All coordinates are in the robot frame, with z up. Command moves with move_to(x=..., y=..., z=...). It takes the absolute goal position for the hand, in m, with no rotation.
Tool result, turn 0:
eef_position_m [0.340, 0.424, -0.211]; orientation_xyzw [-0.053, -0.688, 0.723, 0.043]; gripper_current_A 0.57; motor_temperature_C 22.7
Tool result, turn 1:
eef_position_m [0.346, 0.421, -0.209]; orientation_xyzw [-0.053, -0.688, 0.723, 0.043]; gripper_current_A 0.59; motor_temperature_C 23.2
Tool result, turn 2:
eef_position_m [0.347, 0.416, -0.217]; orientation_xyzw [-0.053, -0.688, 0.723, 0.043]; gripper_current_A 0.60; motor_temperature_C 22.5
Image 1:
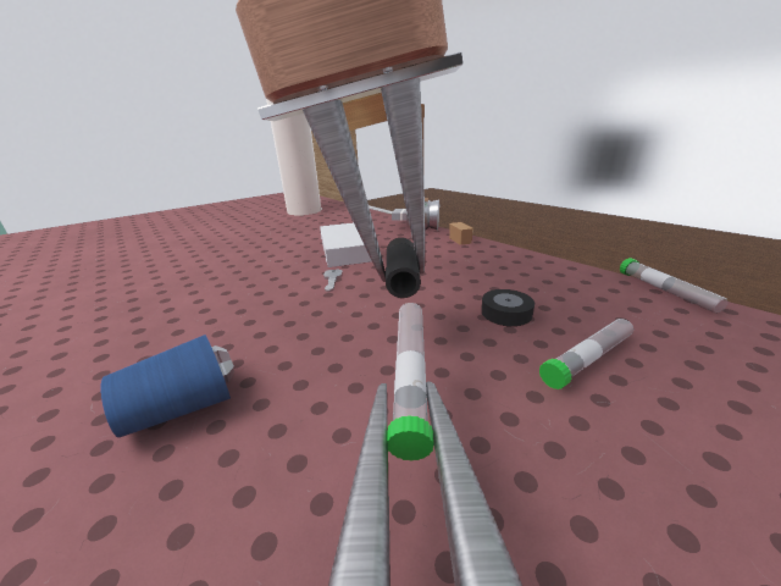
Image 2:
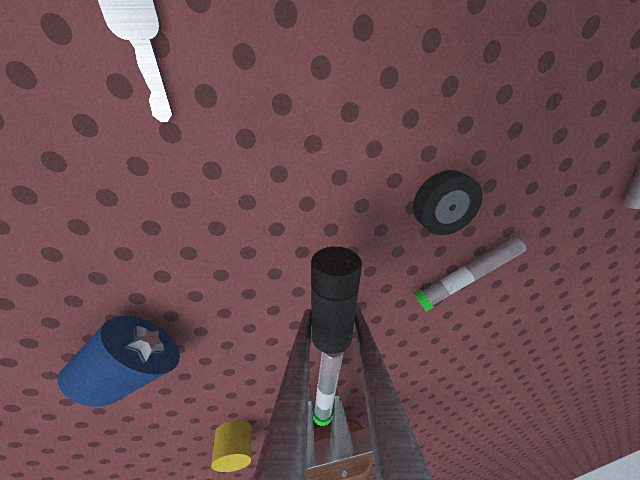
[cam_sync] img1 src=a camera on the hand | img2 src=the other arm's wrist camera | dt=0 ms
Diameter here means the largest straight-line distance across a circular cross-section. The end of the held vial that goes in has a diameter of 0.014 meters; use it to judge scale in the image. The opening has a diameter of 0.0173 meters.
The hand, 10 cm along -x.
move_to(x=0.247, y=0.416, z=-0.217)
